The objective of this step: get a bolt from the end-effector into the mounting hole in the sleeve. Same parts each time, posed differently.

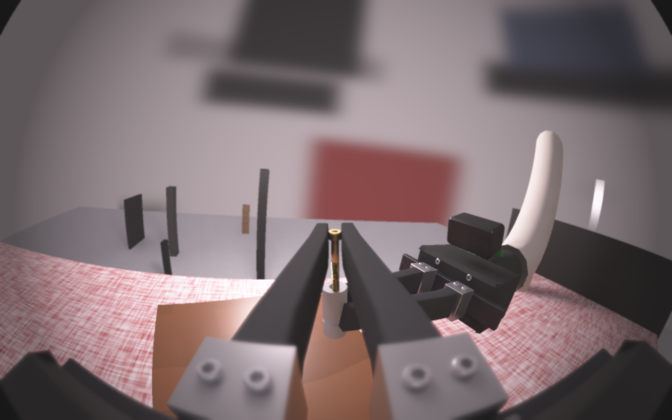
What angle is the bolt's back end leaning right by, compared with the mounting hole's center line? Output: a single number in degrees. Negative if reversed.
-1

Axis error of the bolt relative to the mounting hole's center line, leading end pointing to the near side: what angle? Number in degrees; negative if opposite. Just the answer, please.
0
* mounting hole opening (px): (334,286)
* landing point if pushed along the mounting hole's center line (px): (335,290)
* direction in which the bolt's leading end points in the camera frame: [0.01, 0.97, 0.24]

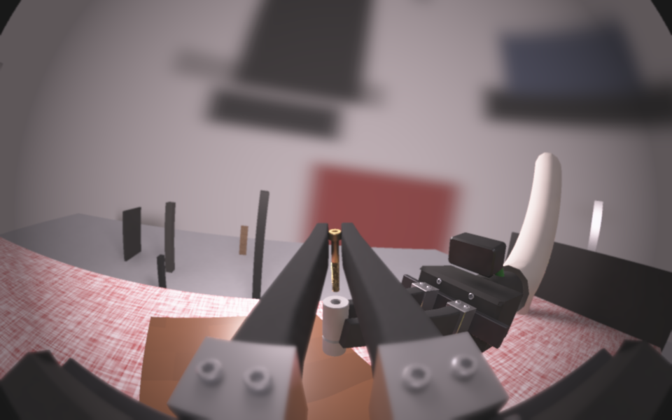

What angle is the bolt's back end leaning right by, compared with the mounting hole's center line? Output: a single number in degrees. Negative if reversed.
-2

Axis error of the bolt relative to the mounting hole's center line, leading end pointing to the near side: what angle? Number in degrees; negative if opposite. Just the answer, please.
-6
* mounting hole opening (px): (335,301)
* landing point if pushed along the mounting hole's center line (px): (335,299)
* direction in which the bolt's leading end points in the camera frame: [0.01, 0.97, 0.24]

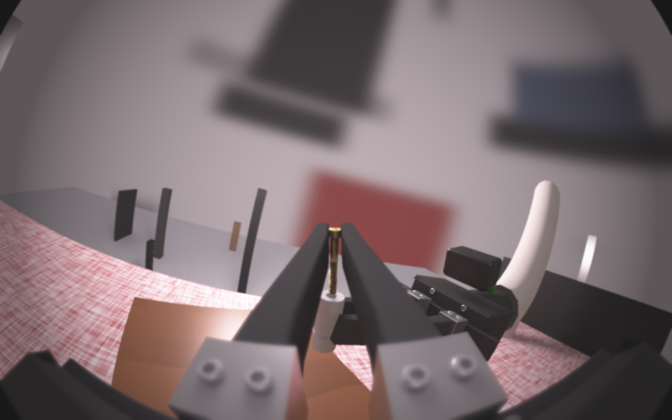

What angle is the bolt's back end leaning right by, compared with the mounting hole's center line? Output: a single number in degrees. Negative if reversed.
-6

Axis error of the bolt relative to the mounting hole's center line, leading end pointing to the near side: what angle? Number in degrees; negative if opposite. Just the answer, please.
0
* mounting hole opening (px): (331,295)
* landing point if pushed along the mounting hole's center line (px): (332,296)
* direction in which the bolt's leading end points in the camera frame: [-0.04, 1.00, 0.09]

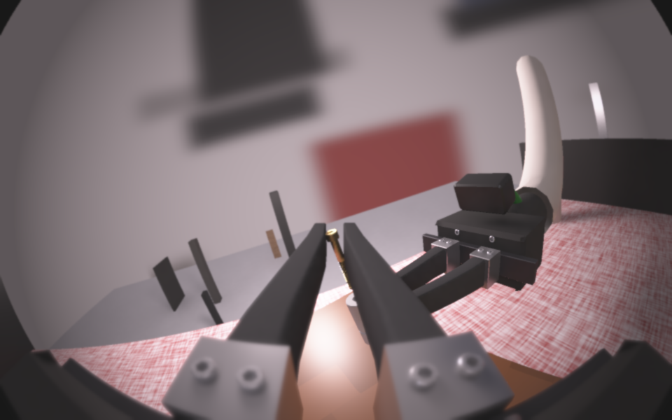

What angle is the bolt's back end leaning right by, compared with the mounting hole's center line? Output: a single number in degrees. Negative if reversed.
+1

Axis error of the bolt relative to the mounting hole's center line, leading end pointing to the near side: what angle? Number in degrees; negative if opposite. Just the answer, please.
0
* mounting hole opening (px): (357,297)
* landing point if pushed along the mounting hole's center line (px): (357,299)
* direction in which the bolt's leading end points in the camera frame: [0.34, 0.91, 0.24]

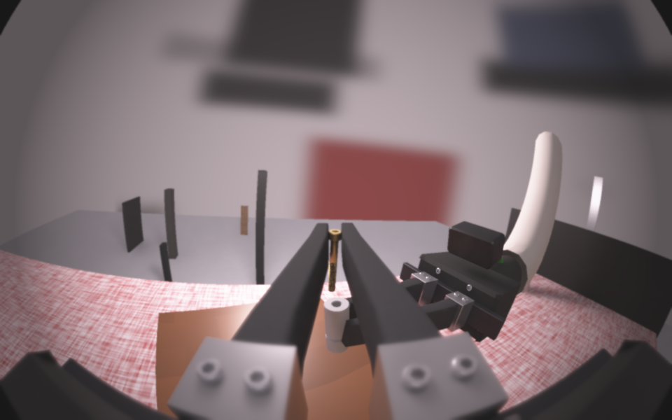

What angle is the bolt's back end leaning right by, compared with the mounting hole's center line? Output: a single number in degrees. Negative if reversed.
+4

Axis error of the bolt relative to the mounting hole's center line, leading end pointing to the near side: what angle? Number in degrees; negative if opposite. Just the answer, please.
0
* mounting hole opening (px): (336,303)
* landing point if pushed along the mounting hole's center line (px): (331,304)
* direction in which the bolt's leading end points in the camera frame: [-0.06, 0.97, 0.25]

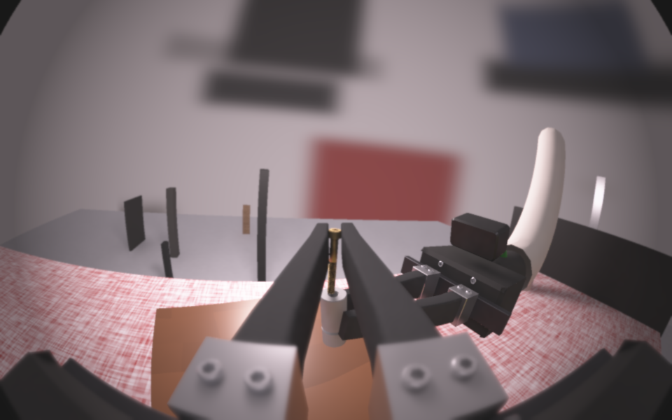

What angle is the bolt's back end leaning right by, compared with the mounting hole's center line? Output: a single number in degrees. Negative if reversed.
+5

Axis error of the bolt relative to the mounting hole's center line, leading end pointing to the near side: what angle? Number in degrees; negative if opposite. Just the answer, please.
+6
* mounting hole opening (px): (333,293)
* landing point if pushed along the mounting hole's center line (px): (330,293)
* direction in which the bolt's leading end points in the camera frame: [-0.07, 0.99, 0.15]

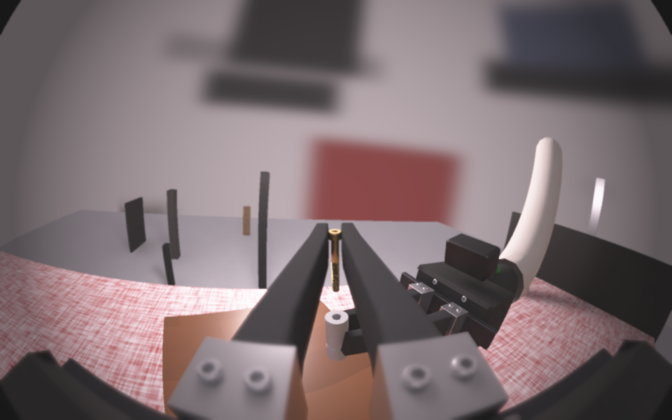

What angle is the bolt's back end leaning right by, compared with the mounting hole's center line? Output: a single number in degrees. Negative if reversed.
0

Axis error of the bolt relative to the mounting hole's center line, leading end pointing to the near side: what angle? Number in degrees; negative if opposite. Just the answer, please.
0
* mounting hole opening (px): (336,316)
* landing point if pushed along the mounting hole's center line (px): (336,321)
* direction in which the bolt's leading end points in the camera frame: [0.01, 0.97, 0.24]
